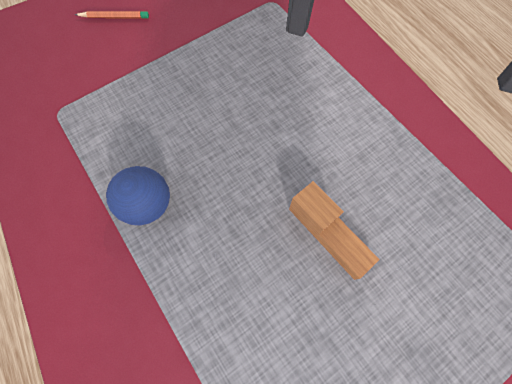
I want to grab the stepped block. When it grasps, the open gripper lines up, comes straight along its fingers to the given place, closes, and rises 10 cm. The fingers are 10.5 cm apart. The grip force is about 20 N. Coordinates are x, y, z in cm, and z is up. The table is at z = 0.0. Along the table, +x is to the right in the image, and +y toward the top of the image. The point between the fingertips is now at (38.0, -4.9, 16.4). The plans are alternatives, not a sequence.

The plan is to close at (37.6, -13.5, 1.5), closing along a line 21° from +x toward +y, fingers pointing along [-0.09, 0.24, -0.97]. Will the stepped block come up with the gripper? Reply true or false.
true

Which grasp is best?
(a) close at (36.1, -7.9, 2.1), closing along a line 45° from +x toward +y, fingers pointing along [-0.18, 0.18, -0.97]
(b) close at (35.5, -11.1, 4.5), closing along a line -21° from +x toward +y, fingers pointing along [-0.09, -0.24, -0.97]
(a)

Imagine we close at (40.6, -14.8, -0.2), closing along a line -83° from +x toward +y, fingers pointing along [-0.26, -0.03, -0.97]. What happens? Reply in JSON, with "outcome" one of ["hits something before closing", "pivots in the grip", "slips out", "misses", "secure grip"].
{"outcome": "hits something before closing"}

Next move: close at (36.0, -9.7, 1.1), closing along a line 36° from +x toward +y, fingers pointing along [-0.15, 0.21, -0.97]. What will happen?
It's held firmly, and lifts cleanly.

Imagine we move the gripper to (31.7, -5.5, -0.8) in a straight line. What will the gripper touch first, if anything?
The table

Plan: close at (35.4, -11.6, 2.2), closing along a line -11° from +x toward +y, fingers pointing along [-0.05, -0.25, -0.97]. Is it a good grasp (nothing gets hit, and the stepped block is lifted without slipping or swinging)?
No
